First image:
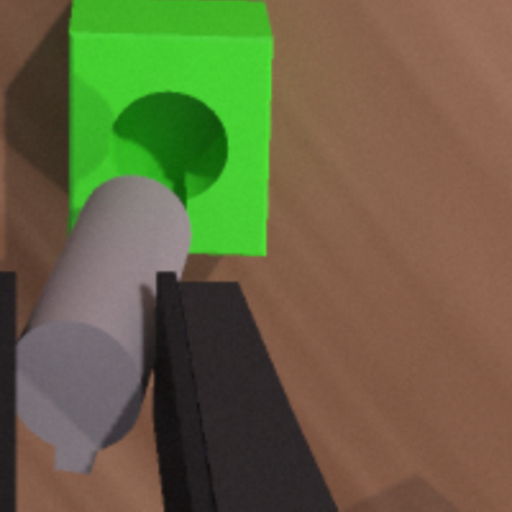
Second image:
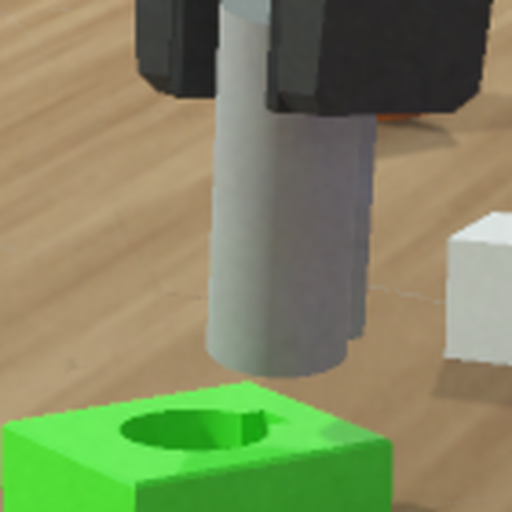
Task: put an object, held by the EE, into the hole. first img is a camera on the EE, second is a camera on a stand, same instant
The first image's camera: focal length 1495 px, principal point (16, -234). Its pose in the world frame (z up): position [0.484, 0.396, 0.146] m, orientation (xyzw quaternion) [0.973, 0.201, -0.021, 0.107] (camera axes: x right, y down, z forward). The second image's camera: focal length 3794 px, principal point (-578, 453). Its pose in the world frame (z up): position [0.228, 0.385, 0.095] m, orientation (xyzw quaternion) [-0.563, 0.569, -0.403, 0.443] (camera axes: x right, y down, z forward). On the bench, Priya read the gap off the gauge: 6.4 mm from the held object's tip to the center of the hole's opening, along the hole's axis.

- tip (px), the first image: (135, 229)
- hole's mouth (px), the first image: (168, 147)
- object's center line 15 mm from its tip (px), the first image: (105, 304)
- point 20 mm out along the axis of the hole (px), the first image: (171, 253)
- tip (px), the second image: (276, 348)
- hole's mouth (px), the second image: (194, 429)
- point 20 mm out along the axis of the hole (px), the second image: (196, 176)
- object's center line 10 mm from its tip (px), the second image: (282, 228)
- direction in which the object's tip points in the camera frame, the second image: [0.06, 0.89, 0.45]
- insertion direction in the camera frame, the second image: [0.05, 0.96, 0.28]
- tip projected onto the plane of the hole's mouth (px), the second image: (275, 429)
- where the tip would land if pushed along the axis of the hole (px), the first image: (135, 196)
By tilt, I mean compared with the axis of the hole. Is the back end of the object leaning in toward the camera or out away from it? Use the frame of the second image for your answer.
toward
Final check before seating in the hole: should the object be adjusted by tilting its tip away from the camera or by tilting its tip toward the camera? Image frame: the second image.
It should be adjusted by tilting its tip 10° toward the camera.
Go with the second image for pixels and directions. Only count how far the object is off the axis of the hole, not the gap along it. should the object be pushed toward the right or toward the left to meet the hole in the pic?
toward the left
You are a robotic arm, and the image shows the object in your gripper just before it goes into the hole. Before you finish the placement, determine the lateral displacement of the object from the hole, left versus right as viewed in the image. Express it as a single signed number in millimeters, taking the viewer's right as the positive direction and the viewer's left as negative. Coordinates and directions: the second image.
+6 mm
